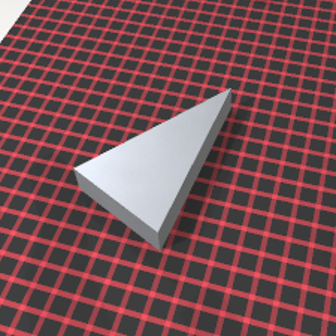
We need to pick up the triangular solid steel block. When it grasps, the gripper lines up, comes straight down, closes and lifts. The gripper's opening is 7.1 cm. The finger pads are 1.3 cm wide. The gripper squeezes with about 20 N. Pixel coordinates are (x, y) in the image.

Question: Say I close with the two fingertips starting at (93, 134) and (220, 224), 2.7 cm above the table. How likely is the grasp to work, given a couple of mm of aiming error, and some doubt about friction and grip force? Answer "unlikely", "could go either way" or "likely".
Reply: unlikely
